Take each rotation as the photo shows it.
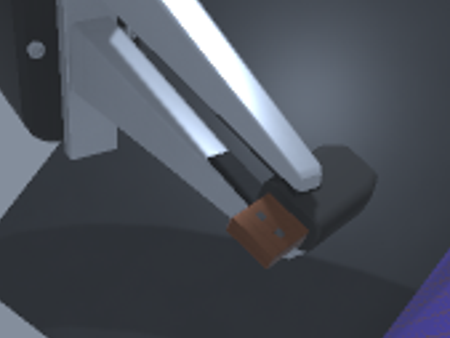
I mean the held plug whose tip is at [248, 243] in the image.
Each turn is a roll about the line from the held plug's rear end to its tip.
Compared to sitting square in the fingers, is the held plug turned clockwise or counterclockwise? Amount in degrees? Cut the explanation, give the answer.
16° clockwise
